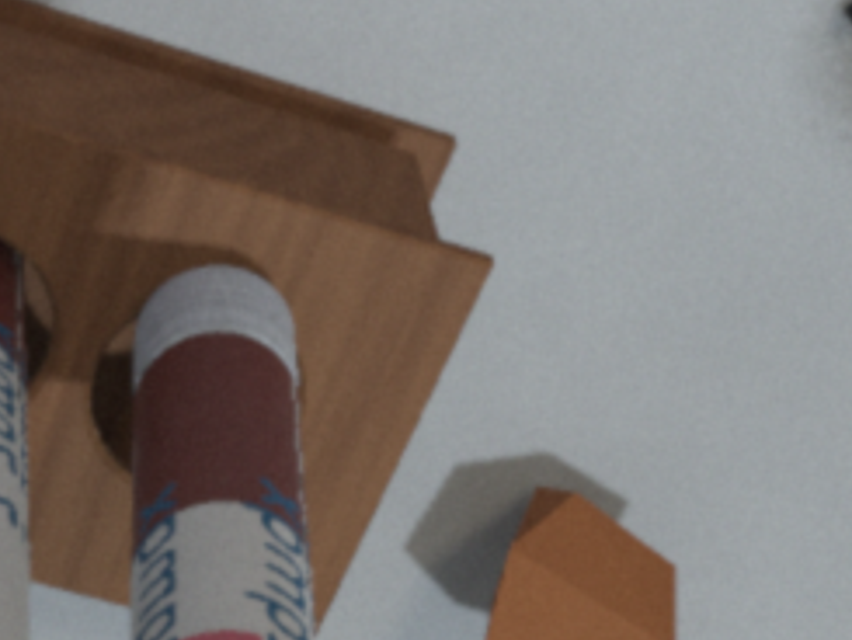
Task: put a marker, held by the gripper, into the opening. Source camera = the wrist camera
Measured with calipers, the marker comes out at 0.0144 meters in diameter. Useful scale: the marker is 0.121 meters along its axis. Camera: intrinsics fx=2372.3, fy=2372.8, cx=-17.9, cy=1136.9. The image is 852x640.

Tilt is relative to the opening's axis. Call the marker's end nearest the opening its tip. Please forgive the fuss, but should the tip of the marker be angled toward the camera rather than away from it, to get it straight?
No
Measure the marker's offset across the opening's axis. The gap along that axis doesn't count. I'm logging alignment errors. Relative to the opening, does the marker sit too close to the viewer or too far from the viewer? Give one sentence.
It sits too close to the viewer.
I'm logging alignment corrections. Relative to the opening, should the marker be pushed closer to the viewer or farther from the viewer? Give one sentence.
It should be pushed farther from the viewer.
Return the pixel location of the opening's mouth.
[193, 402]
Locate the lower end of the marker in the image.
[214, 335]
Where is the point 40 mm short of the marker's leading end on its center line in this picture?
[220, 594]
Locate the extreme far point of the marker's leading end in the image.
[221, 395]
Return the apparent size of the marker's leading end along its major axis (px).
137 px
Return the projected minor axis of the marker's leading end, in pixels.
123 px
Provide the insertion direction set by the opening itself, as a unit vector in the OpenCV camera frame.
[0.00, -0.72, 0.69]
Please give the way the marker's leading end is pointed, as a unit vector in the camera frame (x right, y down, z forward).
[0.05, -0.74, 0.67]
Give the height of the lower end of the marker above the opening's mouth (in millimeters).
2.3 mm
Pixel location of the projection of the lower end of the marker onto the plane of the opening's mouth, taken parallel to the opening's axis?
[212, 323]
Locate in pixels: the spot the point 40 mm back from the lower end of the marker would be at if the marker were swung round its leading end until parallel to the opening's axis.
[246, 580]
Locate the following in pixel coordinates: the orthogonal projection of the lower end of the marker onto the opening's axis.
[195, 414]
